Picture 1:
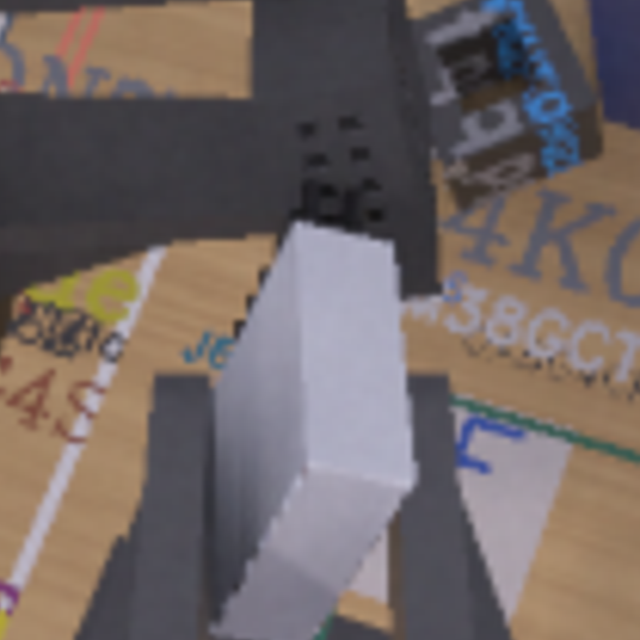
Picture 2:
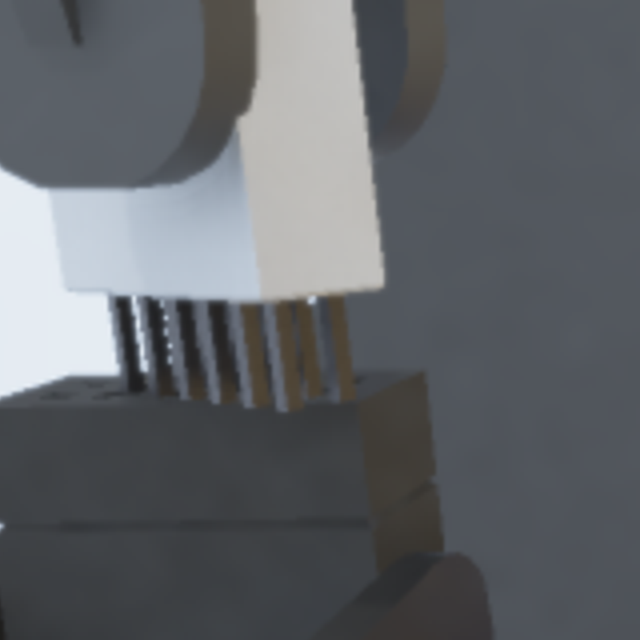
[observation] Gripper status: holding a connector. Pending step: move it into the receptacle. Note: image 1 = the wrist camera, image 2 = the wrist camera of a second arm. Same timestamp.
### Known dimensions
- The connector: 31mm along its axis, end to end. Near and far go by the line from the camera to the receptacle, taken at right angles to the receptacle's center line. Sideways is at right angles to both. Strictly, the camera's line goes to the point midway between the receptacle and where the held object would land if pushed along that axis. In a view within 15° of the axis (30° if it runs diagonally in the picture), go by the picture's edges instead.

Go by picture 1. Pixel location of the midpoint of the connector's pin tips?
(293, 260)
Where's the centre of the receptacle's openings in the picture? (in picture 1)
(350, 205)
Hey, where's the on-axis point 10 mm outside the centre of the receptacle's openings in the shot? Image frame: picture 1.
(352, 298)
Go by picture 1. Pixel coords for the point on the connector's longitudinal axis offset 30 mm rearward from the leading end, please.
(307, 558)
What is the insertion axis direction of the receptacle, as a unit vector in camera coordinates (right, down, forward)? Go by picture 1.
[0.00, -0.76, 0.65]
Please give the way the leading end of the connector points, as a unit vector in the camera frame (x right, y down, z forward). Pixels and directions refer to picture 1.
[-0.04, -0.74, 0.67]
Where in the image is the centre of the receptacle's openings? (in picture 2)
(208, 387)
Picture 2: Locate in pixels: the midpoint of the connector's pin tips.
(235, 396)
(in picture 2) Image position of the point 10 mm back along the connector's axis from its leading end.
(214, 242)
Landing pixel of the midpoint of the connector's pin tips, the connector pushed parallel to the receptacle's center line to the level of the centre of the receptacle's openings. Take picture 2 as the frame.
(236, 405)
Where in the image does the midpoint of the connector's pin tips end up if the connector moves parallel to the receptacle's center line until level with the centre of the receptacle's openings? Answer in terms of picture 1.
(293, 255)
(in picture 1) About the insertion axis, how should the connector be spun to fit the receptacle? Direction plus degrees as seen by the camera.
CCW 32°
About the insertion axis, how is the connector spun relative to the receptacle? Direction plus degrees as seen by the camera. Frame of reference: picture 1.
CW 32°
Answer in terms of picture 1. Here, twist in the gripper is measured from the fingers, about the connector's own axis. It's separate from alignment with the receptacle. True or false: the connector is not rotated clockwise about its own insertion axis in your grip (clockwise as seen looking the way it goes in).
False
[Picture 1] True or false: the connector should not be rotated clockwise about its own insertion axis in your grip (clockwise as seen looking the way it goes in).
True
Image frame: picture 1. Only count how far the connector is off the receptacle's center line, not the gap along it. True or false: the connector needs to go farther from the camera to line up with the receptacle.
False
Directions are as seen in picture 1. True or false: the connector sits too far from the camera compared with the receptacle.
True
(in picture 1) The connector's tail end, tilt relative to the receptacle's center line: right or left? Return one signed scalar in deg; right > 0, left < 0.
2
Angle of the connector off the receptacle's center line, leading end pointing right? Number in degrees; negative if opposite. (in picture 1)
-2
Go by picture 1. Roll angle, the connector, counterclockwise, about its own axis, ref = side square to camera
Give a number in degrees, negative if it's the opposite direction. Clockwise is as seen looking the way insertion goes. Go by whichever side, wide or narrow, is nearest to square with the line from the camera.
-21
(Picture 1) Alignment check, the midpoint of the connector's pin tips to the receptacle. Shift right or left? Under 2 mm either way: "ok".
Right
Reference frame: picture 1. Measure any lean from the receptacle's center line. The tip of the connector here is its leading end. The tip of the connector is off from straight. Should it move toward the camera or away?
toward
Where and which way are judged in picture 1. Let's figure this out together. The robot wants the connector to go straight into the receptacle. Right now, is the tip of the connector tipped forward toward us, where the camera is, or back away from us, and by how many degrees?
Back away from us, 2 degrees.
